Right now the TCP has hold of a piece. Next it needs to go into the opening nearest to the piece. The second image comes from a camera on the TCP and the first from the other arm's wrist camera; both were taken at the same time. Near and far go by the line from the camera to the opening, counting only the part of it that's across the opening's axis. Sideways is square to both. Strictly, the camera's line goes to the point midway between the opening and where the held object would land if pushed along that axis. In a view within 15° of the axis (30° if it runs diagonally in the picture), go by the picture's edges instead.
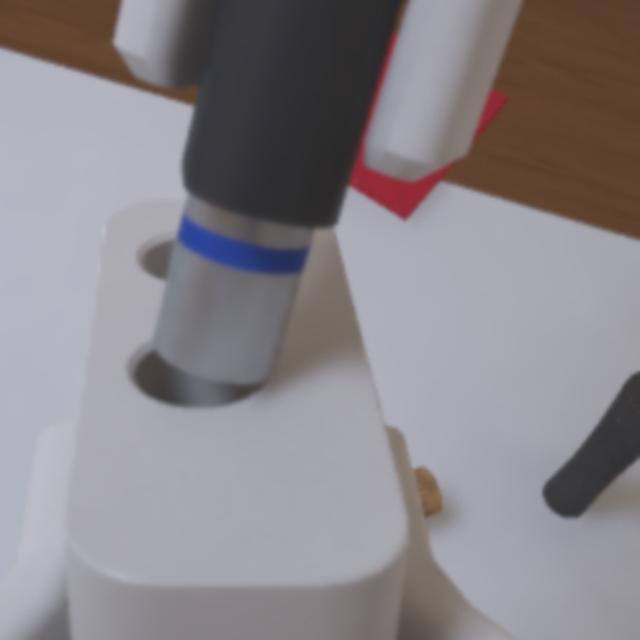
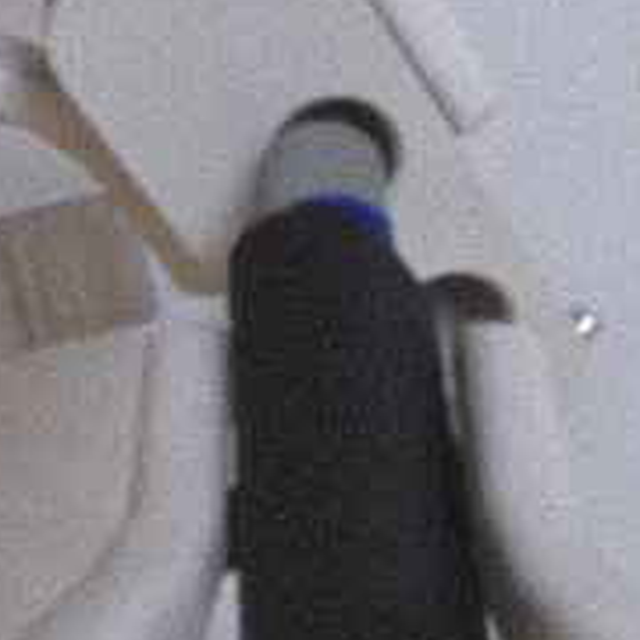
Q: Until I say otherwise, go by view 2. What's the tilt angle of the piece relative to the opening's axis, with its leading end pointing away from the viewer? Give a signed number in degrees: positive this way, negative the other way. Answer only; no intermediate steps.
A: -12
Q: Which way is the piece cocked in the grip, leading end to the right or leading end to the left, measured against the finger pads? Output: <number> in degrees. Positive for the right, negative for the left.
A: -3
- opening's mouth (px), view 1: [198, 367]
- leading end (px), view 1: [213, 356]
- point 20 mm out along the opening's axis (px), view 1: [200, 141]
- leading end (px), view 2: [319, 169]
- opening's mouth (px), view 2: [334, 162]
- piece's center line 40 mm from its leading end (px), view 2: [362, 577]
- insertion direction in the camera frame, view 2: [-0.15, -0.40, 0.90]
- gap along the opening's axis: 1.8 mm
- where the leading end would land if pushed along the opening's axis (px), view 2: [316, 160]
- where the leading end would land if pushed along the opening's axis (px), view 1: [212, 374]
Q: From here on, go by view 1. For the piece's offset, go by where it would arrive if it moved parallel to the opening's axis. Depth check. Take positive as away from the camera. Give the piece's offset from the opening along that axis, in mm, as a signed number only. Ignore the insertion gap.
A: -1.1
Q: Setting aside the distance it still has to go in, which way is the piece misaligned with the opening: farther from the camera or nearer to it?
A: Nearer
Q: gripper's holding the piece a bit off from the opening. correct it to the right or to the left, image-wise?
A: to the left
